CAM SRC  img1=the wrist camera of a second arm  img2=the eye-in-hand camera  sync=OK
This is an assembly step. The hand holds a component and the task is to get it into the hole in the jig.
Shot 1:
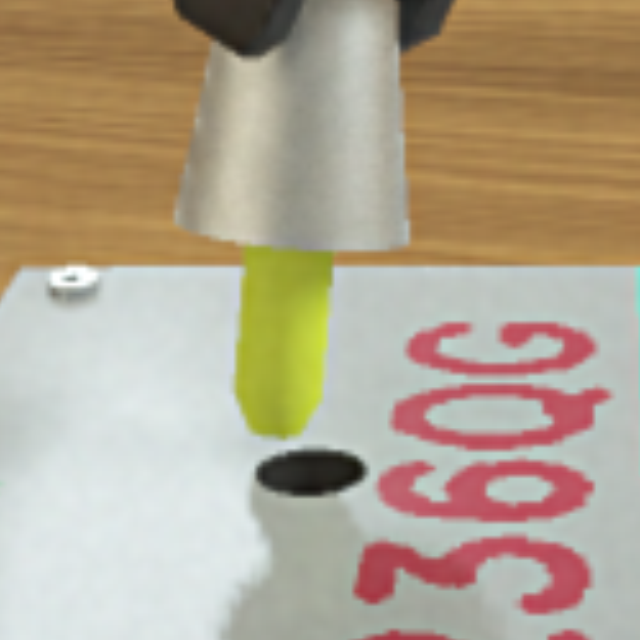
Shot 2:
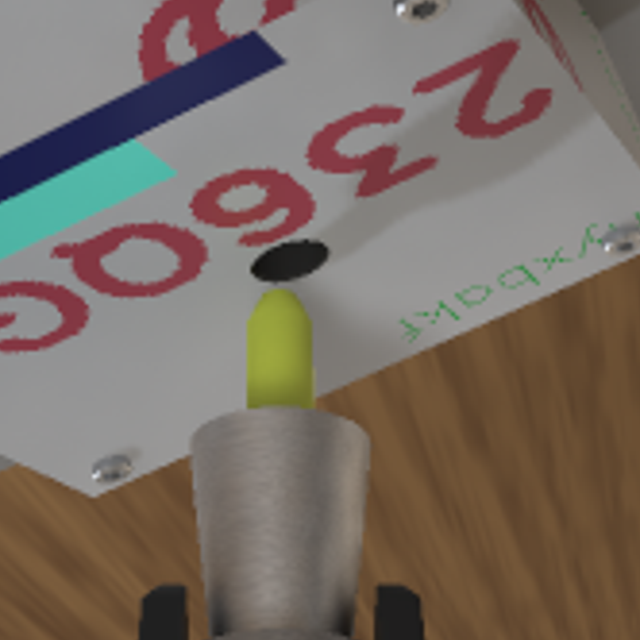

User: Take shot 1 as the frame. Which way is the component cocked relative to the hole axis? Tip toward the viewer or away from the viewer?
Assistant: Toward

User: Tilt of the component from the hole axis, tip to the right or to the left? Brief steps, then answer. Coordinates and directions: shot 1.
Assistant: Tip at [274, 432]
20 mm back along its center line: [299, 125]
If it were straight, that would be at [255, 135]
The difference has a component of 44.2 px to the right
At about 15.75 px/mm, that's 44.2 / 15.75 = 2.8 mm
Its tail end leans asin(2.8 / 20) = 8° that way, so its tip points to the left
Final answer: Left

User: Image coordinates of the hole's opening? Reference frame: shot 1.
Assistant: [310, 471]

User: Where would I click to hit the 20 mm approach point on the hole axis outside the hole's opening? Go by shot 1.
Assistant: [292, 169]

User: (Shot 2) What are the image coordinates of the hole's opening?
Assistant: [290, 261]

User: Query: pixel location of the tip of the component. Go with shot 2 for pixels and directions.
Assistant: [279, 298]

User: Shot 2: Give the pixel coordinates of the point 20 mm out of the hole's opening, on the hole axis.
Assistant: [348, 487]

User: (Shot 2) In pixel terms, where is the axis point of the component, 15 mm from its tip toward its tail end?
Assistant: [280, 468]

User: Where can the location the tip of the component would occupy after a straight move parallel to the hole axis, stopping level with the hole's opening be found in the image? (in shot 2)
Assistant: [275, 283]

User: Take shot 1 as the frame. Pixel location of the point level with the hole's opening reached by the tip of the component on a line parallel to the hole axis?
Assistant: [275, 452]

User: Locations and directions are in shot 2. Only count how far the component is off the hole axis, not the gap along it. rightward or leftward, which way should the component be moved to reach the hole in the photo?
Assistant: rightward

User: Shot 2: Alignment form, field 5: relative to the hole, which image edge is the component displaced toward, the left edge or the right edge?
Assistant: Left edge

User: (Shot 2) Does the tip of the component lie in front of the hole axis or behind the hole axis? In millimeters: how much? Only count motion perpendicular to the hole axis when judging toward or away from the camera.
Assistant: 3.4 mm behind

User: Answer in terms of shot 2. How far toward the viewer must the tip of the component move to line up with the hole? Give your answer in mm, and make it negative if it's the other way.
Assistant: 3.4
